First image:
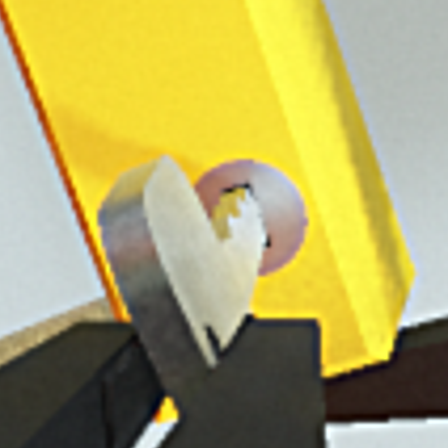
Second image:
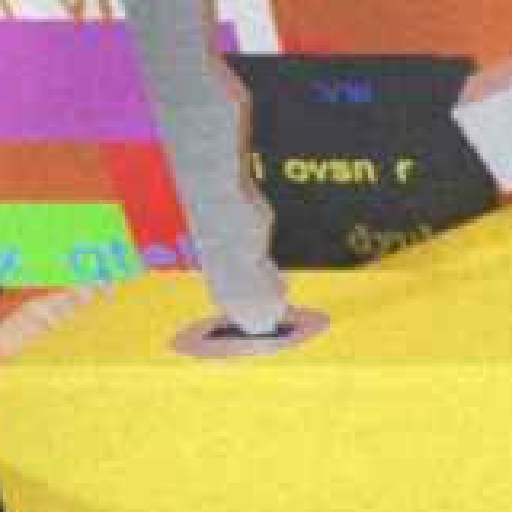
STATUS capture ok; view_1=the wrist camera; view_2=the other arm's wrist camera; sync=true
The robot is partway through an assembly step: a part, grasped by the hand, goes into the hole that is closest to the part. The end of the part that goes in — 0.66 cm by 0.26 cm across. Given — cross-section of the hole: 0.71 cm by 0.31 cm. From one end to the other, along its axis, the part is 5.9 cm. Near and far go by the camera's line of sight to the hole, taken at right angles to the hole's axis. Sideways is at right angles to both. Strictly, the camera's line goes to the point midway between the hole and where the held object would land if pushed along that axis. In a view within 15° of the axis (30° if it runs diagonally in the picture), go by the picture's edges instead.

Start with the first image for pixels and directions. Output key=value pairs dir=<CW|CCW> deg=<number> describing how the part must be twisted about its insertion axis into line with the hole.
dir=CW deg=5
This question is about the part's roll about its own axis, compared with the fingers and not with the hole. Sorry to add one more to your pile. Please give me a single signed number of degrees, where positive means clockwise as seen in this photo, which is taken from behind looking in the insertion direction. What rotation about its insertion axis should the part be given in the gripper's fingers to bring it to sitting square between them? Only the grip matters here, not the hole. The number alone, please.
21
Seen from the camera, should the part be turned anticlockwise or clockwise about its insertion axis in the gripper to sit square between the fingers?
Clockwise
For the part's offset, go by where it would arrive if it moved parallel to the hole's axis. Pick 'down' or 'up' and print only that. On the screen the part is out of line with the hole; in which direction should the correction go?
down
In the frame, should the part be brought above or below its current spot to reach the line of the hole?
Below
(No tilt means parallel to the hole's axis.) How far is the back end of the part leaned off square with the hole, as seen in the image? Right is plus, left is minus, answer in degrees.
6°
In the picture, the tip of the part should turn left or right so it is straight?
right
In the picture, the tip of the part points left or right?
left
